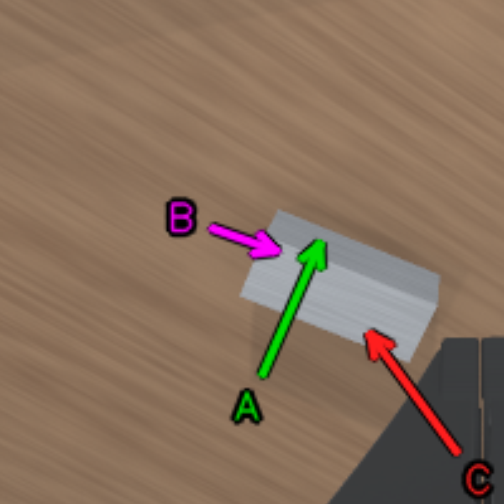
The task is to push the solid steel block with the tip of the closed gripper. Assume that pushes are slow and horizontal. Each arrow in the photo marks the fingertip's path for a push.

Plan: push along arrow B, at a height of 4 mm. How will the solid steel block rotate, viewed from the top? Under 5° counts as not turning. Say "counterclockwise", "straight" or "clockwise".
straight
